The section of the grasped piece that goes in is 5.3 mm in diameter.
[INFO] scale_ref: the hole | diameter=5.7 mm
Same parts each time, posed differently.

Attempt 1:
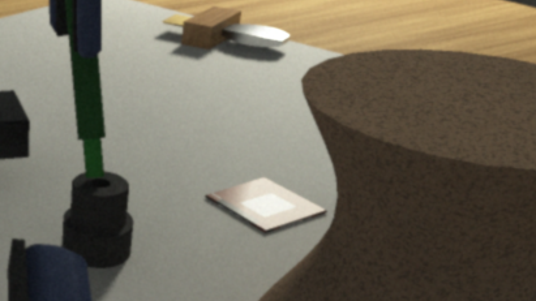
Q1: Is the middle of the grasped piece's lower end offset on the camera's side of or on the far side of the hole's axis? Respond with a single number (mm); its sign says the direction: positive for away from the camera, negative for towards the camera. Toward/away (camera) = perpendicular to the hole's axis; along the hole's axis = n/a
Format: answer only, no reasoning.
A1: 1
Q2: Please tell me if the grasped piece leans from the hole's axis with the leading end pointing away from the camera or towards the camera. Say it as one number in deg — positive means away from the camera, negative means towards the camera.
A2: -21.8
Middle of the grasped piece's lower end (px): [95, 176]
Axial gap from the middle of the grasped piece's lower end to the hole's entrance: 2 mm

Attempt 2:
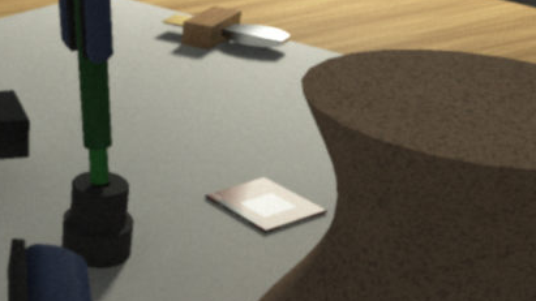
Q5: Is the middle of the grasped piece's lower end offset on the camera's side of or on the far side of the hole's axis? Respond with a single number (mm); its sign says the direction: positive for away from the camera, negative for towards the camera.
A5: -1
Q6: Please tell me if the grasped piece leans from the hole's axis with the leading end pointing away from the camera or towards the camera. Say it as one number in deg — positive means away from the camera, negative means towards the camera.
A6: -3.7
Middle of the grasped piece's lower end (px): [99, 181]
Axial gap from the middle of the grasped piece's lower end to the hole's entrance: 1 mm

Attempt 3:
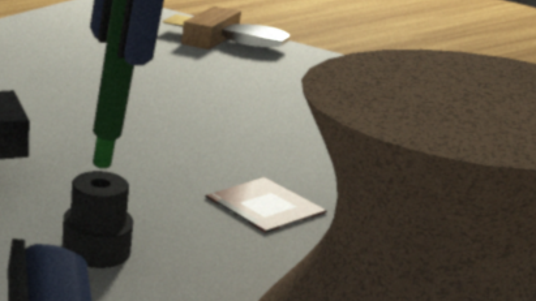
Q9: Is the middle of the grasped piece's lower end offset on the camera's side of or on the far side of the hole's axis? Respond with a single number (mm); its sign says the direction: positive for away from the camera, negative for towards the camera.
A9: -2
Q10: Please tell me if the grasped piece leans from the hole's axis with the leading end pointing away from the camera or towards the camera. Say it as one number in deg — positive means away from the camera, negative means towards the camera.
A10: 11.8
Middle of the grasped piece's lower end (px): [101, 163]
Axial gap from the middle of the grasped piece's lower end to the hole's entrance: 7 mm

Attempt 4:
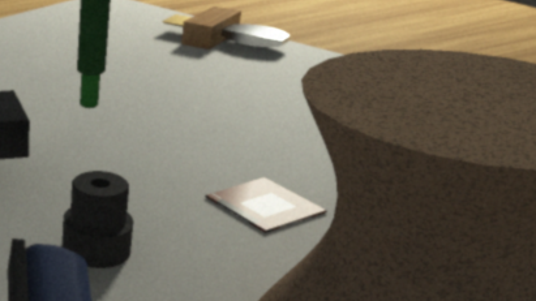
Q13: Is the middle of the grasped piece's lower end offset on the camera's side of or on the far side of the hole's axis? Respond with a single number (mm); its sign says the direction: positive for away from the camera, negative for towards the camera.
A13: 8
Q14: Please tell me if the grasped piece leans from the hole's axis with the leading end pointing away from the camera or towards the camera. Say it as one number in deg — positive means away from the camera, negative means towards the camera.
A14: 6.9
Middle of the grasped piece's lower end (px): [89, 104]
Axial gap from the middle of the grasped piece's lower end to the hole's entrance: 21 mm

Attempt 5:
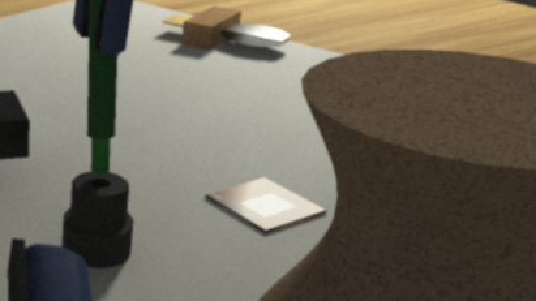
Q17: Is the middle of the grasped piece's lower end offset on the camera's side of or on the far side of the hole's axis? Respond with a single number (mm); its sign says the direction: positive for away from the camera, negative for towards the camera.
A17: 4
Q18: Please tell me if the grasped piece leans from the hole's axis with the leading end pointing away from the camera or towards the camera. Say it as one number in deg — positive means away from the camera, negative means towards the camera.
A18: -4.1
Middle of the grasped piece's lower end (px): [100, 170]
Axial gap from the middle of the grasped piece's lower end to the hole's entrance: 2 mm

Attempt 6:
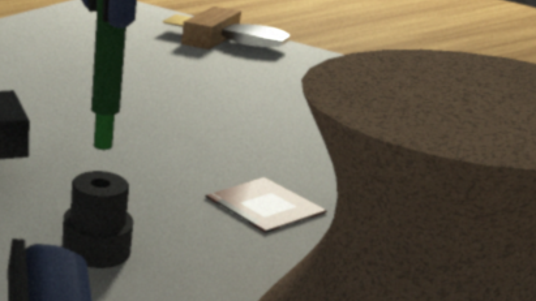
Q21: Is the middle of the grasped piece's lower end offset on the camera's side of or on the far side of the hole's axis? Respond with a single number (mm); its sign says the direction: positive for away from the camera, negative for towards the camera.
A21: 0
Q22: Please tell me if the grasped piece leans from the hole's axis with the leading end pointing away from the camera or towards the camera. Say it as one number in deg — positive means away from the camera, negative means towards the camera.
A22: 0.0
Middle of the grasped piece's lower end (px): [102, 146]
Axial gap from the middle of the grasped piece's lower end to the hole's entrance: 12 mm

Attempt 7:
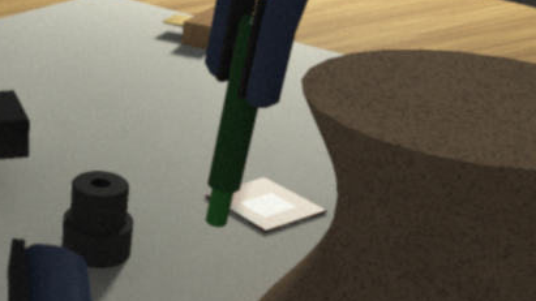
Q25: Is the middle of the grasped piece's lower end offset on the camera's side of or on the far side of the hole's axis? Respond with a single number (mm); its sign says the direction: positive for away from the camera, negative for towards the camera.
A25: -16
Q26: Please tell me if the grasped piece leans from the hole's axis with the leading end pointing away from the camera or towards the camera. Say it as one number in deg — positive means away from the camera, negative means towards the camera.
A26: 2.0
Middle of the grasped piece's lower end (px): [216, 221]
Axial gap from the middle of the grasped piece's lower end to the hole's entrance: 1 mm

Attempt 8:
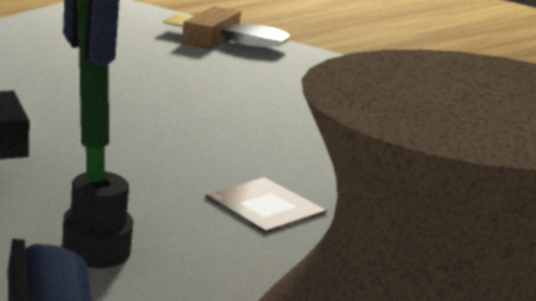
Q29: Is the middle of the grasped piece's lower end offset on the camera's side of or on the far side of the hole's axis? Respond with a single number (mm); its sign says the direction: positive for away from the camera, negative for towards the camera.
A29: 0
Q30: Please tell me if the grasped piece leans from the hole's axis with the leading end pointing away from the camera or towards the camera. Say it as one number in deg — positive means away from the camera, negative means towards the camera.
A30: -0.6
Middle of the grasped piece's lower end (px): [95, 177]
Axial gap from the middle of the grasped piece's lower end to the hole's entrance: 1 mm
